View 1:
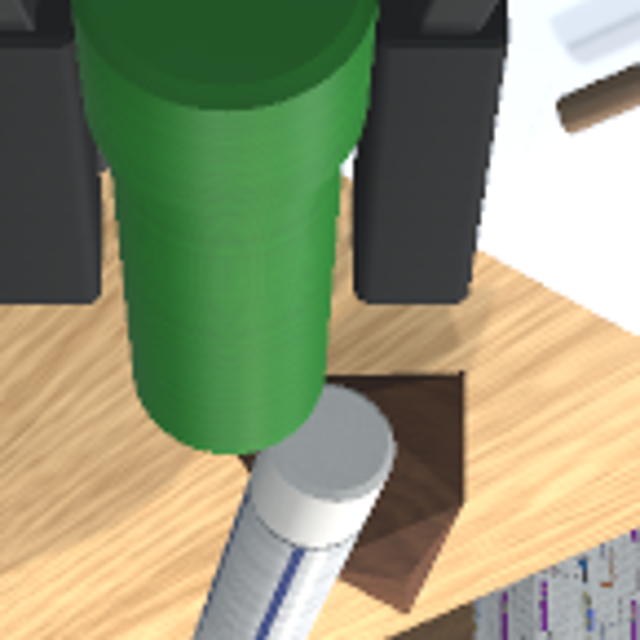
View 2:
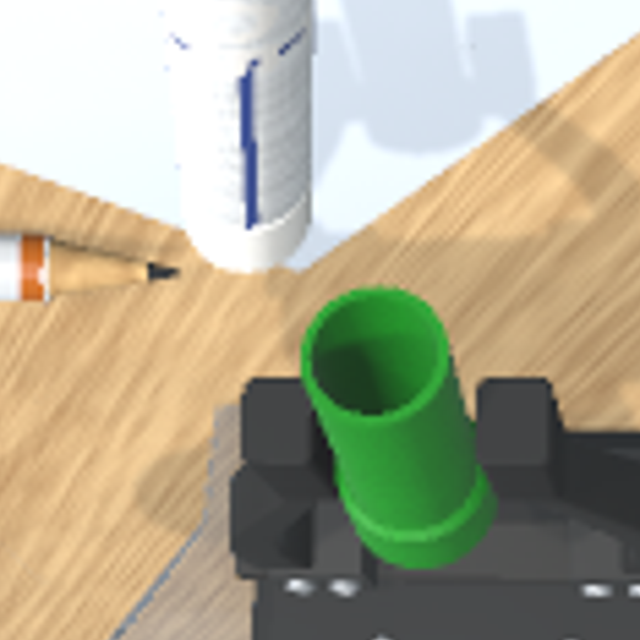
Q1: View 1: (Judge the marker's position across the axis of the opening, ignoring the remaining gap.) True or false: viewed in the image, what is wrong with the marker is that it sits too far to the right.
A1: True

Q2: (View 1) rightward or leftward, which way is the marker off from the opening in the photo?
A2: rightward

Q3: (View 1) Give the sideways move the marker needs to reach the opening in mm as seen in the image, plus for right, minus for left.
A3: -11.3 mm

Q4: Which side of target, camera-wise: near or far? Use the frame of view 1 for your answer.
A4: Far.

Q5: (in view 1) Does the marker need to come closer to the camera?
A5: Yes.

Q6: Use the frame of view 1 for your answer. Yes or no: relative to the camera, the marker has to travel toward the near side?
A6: Yes

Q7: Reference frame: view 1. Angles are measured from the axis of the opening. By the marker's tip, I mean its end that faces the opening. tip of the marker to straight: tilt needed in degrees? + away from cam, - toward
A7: -2°

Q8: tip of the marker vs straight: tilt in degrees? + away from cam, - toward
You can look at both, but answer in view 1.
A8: +2°

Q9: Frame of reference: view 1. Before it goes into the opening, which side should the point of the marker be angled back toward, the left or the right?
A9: It should be angled back toward the left.

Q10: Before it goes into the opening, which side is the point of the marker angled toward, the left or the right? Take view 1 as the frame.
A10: It's angled toward the right.
